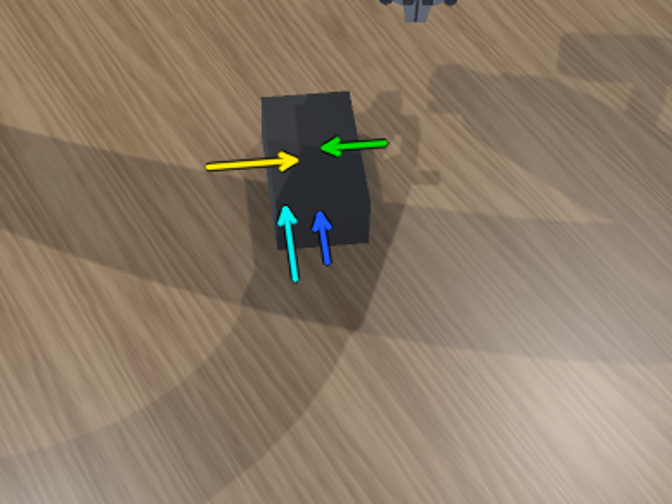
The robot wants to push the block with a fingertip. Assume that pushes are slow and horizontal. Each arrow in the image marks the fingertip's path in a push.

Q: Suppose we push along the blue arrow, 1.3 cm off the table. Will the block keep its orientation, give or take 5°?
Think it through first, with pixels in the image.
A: The push goes from (327, 262) to (319, 214).
In the image, it goes mostly up.
The center of mass is at (313, 168). Projected to the push's height, it's at (313, 174).
The push's line passes through the center of mass.
Pushing up, through the center of mass, slides it with almost no turn.
Answer: Yes
